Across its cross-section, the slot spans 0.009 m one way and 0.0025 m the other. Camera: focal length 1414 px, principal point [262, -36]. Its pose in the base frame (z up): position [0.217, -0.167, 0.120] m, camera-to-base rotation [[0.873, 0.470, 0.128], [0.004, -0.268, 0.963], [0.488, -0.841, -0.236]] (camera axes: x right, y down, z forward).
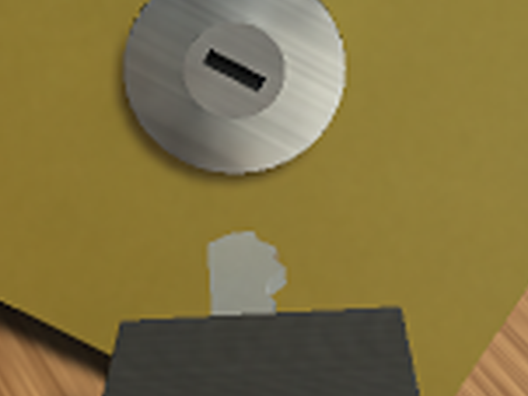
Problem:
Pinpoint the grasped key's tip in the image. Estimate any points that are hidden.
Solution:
[243, 240]
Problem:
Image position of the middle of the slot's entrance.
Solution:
[234, 70]
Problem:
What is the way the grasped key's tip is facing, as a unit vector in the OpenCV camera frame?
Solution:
[-0.06, -0.15, 0.99]
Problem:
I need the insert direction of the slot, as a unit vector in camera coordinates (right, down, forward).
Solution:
[0.00, -0.27, 0.96]
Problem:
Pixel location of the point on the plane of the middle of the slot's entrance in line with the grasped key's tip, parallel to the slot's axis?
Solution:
[248, 115]
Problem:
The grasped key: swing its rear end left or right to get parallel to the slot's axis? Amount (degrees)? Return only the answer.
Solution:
left, 3°
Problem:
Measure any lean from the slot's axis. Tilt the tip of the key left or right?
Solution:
Right
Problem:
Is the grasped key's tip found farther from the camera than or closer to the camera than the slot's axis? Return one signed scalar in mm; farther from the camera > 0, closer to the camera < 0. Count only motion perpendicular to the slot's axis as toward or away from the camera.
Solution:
6.6
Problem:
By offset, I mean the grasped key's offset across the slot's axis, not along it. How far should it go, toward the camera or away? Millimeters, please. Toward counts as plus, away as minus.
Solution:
+6.6 mm
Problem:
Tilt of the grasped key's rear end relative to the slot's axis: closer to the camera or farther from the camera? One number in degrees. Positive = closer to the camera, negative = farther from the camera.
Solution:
7
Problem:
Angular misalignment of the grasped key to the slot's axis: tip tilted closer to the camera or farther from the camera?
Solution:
farther
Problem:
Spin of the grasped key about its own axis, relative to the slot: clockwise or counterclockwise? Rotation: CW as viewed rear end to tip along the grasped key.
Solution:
counterclockwise
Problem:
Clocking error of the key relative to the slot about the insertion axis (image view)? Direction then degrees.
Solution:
CCW 33 deg
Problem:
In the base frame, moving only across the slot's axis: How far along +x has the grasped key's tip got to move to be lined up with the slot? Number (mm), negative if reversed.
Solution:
-5.0
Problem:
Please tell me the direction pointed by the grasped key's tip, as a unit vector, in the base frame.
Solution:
[0.00, 0.99, -0.14]
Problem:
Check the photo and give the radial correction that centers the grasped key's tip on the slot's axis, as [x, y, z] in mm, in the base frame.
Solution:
[-5.0, 0.0, 5.0]
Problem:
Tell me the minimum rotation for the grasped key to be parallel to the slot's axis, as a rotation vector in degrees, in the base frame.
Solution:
[8, 0, 0]
